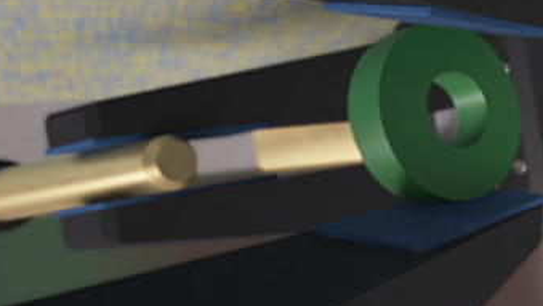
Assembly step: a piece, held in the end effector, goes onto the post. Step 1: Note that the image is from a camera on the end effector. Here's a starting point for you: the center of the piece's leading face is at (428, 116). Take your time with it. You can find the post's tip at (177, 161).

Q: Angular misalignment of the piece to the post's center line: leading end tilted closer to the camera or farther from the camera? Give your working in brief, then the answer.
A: If it were straight, the piece would be seen about 56° from end-on
It's seen about 43° from end-on
Its tail end leans 56 - 43 = 13° closer to the camera, so its leading end points farther from the camera
So: Farther
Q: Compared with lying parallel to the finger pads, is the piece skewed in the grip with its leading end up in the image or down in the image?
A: Down
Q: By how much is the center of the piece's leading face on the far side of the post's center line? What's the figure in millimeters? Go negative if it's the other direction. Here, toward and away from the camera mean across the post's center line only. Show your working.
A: Leading end at (428, 116), post at (177, 161)
Gap along the axis ≈ 60.1 mm
Pushed straight on, it lands at (133, 172)
Its miss has a component of 45.7 px closer to the camera
Scale that way ≈ 5.69 px/mm
Offset = 45.7 / 5.69 = 8.0 mm
So: -8.0
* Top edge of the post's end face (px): (172, 141)
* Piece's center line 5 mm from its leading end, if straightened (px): (456, 111)
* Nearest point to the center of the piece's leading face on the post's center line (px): (455, 108)
